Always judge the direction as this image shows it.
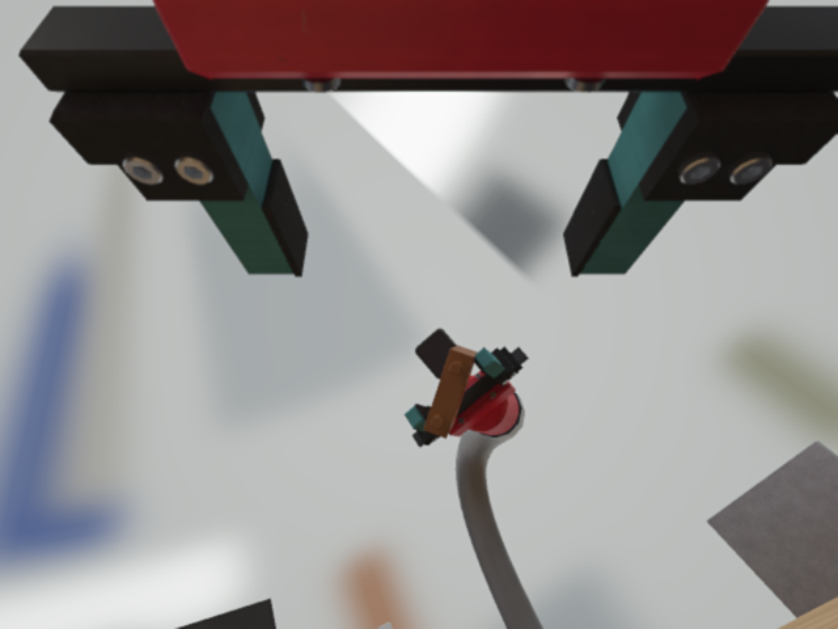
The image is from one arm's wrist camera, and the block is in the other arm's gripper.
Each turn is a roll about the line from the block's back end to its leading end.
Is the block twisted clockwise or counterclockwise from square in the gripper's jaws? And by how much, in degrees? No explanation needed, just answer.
counterclockwise, 31°
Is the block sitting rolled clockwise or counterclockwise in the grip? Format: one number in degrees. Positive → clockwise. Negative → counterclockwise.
-31
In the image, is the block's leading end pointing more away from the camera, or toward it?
toward
